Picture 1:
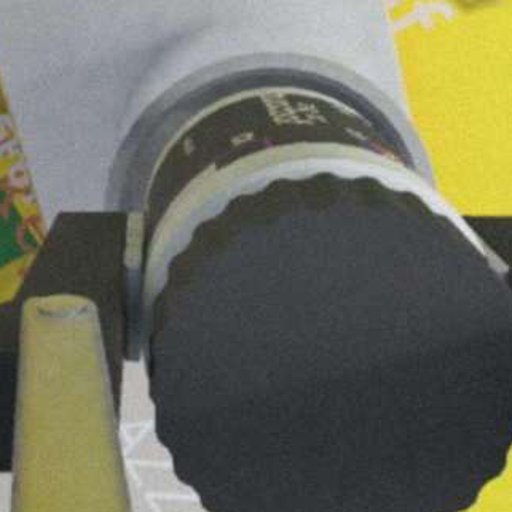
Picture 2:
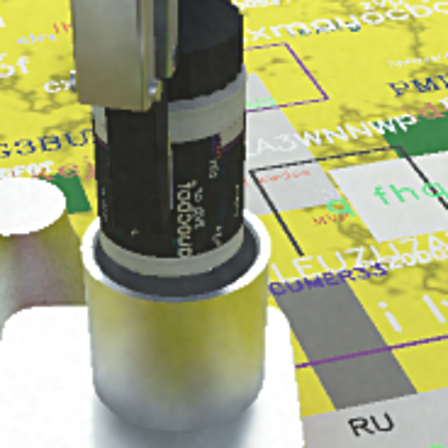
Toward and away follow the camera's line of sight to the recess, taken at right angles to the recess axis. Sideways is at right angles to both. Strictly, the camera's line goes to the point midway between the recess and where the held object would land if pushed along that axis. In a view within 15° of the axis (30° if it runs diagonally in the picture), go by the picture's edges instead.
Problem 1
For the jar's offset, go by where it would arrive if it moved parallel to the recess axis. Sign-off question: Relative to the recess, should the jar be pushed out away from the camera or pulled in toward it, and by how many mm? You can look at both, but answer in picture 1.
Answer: Out away from the camera, 1 mm
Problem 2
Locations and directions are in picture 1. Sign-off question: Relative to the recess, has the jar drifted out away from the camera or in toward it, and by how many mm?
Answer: In toward the camera, 1 mm
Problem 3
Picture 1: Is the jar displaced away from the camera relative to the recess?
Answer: No
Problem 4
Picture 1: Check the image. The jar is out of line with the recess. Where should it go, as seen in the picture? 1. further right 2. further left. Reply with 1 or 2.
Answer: 2
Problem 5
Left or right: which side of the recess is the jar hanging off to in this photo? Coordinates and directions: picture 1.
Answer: right
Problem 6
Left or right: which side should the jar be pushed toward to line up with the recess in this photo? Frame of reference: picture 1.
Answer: left
